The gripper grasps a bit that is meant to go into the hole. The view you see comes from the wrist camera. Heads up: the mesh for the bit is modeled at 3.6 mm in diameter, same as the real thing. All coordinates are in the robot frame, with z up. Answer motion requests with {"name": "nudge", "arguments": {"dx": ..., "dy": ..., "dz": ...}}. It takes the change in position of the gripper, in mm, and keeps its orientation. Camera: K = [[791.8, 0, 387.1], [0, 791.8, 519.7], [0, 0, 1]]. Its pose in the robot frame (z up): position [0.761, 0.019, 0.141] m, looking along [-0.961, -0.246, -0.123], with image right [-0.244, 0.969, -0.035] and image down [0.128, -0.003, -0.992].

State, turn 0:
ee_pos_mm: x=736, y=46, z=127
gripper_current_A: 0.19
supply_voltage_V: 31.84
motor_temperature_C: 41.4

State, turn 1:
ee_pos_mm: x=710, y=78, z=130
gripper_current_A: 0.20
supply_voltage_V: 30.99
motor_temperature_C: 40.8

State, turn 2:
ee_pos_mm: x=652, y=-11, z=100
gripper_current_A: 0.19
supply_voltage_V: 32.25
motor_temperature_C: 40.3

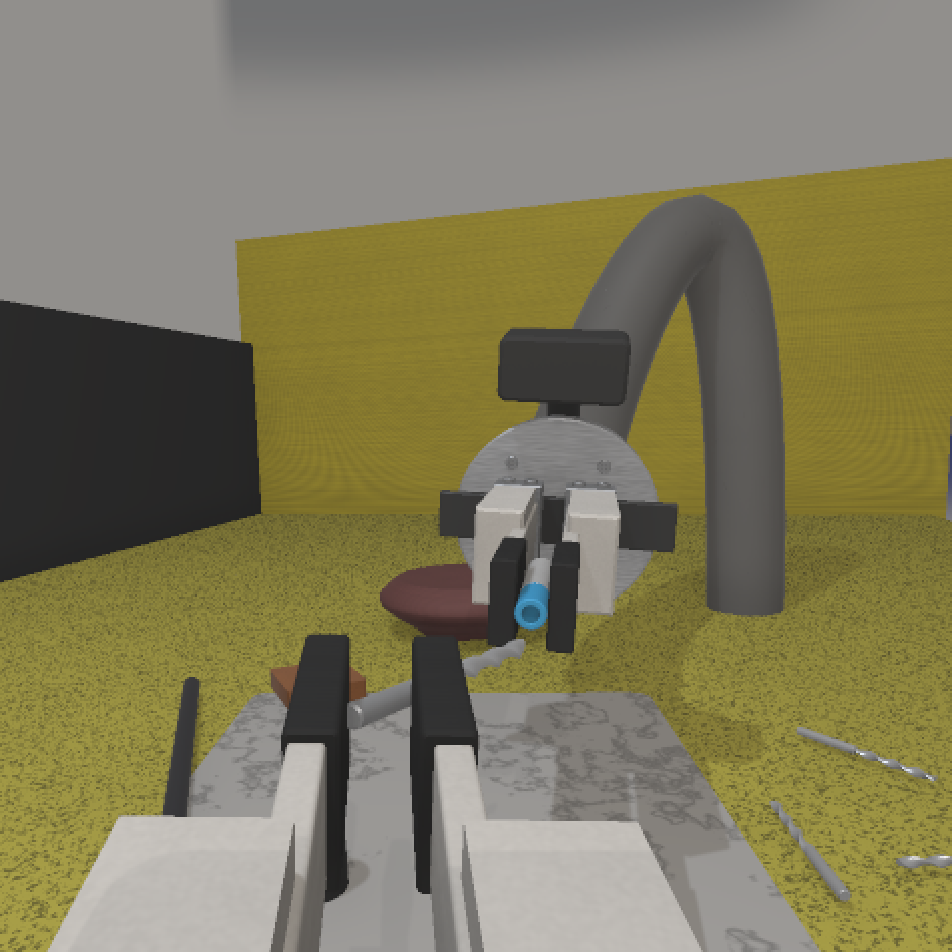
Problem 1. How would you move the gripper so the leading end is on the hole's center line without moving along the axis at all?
{"name": "nudge", "arguments": {"dx": 0, "dy": 0, "dz": -2}}
